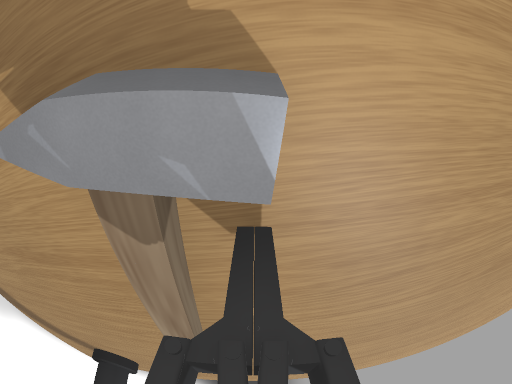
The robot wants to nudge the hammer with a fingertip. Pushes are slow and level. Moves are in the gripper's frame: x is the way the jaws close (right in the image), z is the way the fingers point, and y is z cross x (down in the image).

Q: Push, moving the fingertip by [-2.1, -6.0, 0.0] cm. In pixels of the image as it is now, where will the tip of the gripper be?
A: [175, 85]

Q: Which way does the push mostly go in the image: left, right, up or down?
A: up

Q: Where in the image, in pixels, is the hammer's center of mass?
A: [130, 156]

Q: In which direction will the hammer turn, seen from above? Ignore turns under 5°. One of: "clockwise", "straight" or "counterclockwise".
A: counterclockwise

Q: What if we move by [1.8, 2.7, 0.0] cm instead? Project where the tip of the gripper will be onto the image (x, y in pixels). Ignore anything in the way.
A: [292, 278]

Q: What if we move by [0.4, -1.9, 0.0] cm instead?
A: [267, 205]

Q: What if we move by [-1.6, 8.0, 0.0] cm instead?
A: [228, 319]

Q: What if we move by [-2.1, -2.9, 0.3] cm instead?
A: [192, 174]
